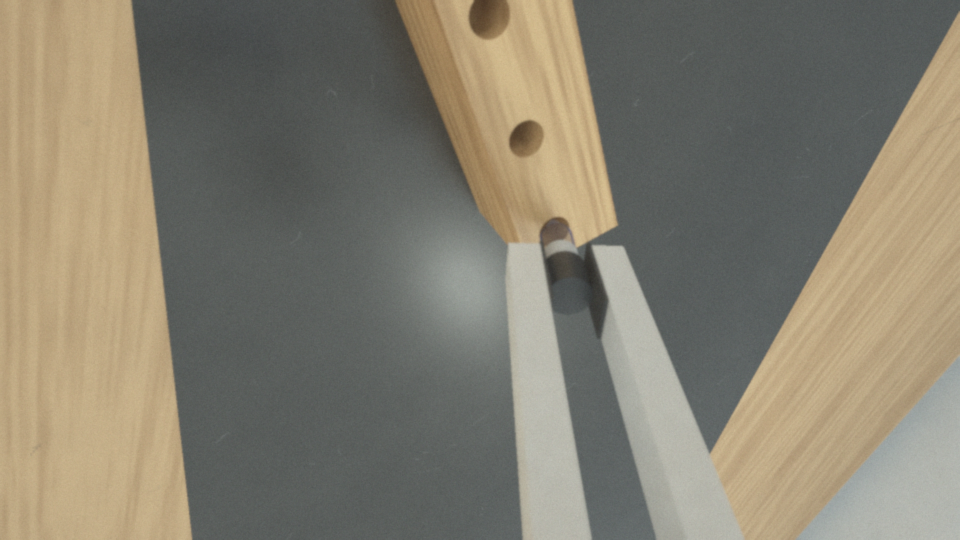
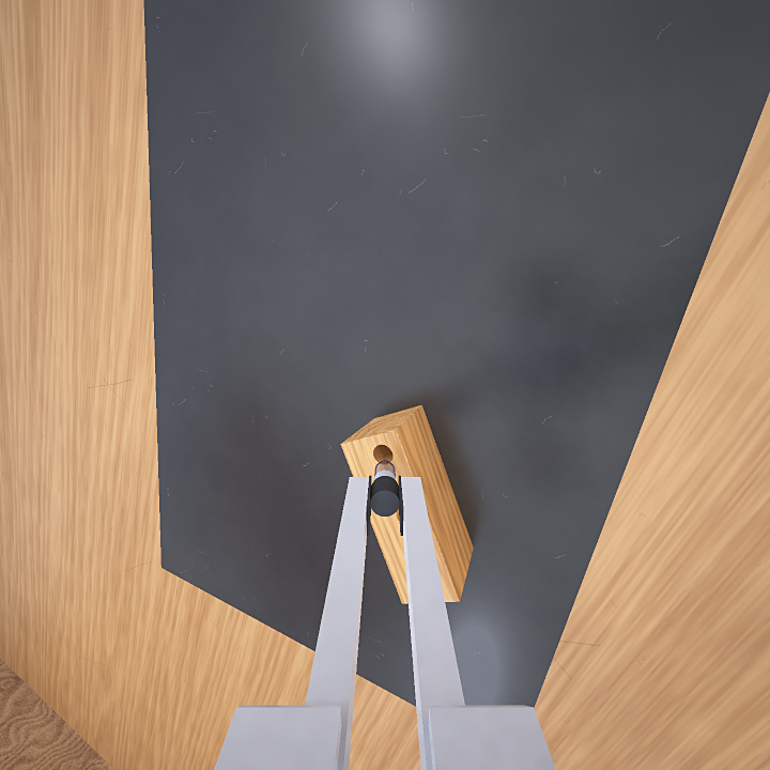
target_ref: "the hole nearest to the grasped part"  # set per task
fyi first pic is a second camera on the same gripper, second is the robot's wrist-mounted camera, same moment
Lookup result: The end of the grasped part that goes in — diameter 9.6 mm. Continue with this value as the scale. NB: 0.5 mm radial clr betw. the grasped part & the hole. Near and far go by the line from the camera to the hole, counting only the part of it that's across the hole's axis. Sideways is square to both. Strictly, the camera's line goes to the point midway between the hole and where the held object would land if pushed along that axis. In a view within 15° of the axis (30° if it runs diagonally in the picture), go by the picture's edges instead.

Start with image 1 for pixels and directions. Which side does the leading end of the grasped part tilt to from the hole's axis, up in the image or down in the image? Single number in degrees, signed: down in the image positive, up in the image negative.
-16

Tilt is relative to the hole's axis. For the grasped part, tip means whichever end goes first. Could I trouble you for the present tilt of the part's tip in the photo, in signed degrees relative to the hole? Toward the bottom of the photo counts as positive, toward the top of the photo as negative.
-16°

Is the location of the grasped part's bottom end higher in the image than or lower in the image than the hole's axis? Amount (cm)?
higher, 0.2 cm

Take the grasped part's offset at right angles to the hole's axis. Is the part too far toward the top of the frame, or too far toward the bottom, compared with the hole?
Too far toward the top

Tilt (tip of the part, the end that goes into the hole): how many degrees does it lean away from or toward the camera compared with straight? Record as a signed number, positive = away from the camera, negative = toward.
15°

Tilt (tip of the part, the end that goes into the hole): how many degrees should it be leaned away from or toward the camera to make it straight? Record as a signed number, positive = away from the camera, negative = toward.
-15°

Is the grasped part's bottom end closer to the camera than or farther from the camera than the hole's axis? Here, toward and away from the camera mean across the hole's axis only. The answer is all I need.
closer

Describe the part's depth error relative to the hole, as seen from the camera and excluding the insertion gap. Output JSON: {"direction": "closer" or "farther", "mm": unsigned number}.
{"direction": "closer", "mm": 3}

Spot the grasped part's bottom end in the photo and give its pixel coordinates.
[552, 223]

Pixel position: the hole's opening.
[554, 231]

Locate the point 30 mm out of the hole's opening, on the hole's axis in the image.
[607, 284]

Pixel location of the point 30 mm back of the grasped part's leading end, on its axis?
[565, 279]

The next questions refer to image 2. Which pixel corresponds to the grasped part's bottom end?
[384, 462]

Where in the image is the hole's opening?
[382, 454]

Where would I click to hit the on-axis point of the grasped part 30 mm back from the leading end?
[384, 493]

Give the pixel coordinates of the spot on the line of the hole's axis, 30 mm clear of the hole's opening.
[356, 482]

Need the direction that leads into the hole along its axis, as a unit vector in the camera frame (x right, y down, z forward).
[0.37, -0.22, 0.90]

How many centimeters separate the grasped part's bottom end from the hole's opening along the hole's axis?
0.1 cm

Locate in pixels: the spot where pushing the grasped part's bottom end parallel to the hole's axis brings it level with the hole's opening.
[385, 461]

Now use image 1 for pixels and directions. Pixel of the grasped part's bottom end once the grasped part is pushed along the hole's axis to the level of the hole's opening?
[552, 222]

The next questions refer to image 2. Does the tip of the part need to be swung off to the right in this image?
Yes.

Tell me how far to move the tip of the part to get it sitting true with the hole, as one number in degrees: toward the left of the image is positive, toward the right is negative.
-17°

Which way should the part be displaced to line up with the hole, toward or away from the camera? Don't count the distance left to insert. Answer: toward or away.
toward

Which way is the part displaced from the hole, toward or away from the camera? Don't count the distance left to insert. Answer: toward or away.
away
